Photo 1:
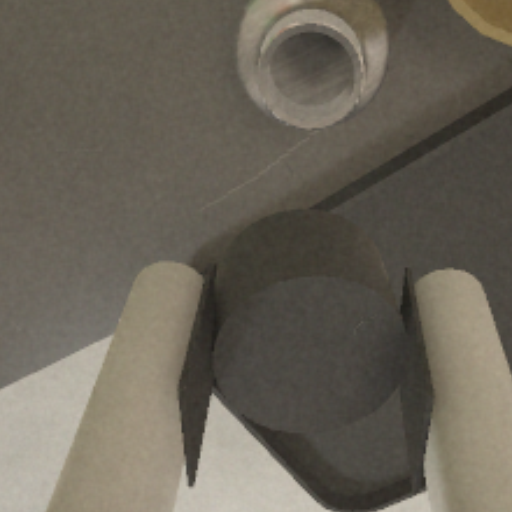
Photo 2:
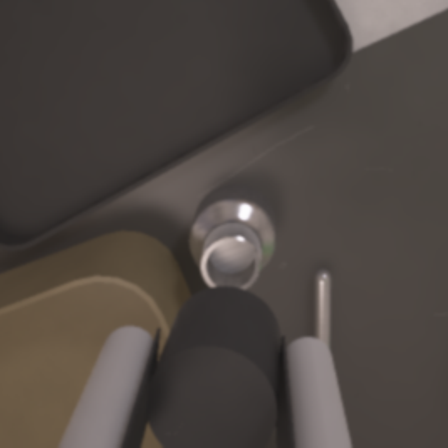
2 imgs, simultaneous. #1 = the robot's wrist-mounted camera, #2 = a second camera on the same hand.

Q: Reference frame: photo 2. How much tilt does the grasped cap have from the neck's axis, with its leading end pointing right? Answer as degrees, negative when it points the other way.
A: 6

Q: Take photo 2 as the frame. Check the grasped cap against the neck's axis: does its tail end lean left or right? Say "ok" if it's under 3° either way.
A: left

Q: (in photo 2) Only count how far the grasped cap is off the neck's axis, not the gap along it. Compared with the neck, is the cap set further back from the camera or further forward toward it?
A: Further forward
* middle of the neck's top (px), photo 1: [310, 78]
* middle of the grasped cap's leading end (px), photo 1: [300, 285]
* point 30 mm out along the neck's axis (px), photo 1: [308, 121]
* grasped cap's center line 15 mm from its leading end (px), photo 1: [307, 332]
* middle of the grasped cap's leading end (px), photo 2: [226, 336]
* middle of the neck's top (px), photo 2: [230, 265]
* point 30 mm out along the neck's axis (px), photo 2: [226, 313]
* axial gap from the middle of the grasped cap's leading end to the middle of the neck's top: 65 mm
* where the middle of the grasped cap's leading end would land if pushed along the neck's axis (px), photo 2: [236, 225]
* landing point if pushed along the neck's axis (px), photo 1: [306, 150]

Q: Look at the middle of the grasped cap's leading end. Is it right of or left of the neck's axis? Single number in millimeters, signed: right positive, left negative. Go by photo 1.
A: 0
